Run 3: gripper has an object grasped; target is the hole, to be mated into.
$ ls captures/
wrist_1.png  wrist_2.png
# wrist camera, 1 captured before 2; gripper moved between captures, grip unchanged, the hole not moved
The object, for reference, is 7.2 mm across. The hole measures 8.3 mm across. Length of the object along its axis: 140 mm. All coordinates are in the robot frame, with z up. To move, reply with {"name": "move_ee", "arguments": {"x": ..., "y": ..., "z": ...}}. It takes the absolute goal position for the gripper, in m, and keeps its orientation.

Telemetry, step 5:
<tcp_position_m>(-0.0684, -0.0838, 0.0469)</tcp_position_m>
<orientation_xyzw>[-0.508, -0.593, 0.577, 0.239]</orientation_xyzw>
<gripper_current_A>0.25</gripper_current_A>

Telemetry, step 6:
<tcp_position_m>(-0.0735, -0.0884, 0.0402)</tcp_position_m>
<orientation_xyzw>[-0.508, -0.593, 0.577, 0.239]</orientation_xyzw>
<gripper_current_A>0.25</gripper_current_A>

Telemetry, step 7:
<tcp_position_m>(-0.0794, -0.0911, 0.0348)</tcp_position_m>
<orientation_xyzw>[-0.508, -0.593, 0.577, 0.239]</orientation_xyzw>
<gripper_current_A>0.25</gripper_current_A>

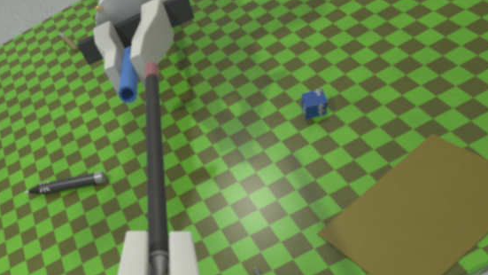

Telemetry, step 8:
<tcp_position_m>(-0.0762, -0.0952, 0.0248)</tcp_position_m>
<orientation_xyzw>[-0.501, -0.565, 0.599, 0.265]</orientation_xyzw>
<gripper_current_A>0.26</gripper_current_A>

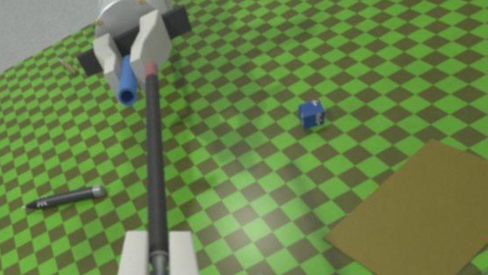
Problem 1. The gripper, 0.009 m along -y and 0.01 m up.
{"name": "move_ee", "arguments": {"x": -0.0762, "y": -0.1042, "z": 0.0348}}
